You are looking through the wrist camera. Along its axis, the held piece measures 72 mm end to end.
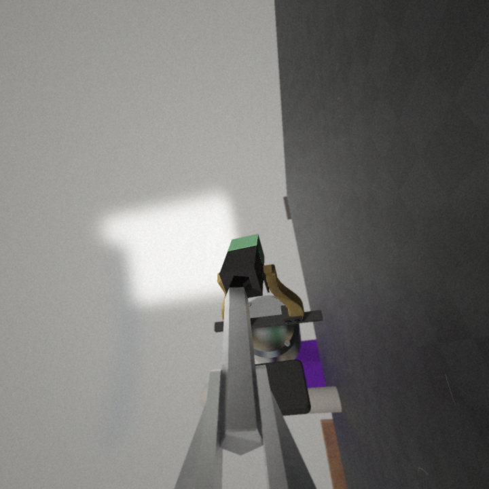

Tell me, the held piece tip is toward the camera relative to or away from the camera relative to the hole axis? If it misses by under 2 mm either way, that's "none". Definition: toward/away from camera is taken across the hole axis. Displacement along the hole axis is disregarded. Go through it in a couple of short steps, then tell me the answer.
Tip at (236, 295), hole at (241, 285)
Gap along the axis ≈ 4.7 mm
Pushed straight in, it lands at (237, 290)
Its miss has a component of 6.1 px away from the camera
Scale that way ≈ 1.37 px/mm
Offset = 6.1 / 1.37 = 4.5 mm
Answer: away
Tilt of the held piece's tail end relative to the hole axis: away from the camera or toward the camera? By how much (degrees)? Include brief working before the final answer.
If it were straight, the held piece would be seen about 39° from end-on
It's seen about 35° from end-on
Its tail end leans 39 - 35 = 4° toward the camera, so its tip points away from the camera
Answer: toward, 4°
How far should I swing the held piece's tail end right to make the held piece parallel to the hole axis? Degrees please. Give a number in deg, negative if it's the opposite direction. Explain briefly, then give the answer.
Tip at (236, 295)
50 mm back along its center line: (239, 373)
If it were straight, that would be at (218, 378)
The difference has a component of 18.6 px right
At about 2.64 px/mm, that's 18.6 / 2.64 = 7.0 mm
Its tail end leans asin(7.0 / 50) = 8° that way, so its tip points left
Answer: -8
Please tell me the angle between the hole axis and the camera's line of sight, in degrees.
37°
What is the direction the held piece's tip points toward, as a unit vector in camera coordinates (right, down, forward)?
[-0.06, -0.39, 0.92]
